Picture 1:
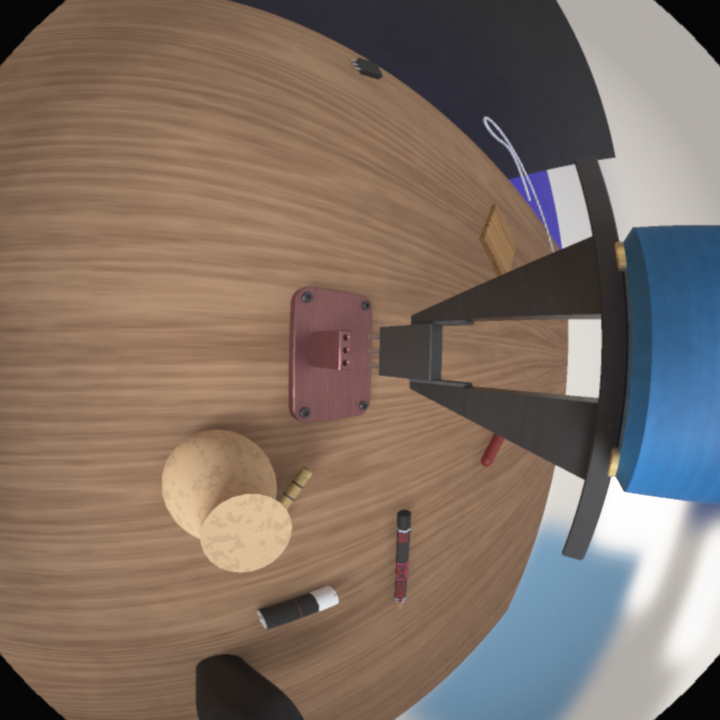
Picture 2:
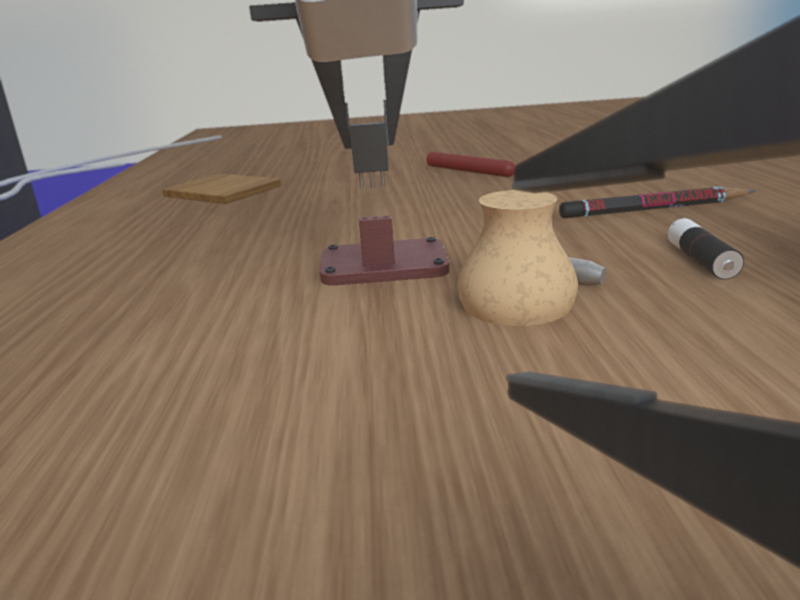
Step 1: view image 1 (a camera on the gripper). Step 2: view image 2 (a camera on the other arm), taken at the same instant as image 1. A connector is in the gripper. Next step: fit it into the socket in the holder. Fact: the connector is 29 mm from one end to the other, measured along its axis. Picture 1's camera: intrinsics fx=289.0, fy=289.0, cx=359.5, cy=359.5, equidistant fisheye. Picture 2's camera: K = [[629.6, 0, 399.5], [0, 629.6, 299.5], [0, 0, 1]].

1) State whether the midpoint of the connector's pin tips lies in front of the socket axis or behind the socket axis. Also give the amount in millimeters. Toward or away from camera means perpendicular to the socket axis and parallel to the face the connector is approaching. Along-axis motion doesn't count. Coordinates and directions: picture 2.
in front, 0.1 mm

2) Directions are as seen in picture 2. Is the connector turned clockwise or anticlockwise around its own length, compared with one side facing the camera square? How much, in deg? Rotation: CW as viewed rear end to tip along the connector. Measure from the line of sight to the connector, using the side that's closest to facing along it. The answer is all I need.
0°

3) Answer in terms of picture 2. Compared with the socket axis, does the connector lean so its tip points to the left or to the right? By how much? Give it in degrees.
0°

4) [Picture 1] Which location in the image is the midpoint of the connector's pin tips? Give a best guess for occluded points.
(369, 350)

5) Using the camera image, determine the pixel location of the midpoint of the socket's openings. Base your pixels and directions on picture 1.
(345, 350)

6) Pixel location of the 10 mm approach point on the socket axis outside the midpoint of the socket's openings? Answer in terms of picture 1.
(361, 350)

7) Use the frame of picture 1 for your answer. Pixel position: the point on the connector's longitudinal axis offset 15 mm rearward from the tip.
(400, 351)

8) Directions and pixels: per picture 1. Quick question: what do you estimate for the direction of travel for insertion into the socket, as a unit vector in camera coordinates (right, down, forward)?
[-0.63, -0.04, 0.77]

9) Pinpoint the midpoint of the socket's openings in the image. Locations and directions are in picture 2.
(375, 217)

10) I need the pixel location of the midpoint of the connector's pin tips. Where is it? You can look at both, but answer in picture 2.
(372, 187)

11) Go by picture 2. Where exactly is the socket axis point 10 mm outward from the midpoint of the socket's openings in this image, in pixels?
(373, 197)

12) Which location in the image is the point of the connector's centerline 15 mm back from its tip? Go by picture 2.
(370, 155)

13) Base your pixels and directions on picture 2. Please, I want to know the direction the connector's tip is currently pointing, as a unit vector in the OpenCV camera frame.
[0.07, 0.92, 0.38]

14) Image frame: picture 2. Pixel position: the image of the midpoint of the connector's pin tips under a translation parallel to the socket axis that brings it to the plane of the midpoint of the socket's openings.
(375, 217)

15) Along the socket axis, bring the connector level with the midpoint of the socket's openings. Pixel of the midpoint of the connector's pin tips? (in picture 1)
(345, 350)
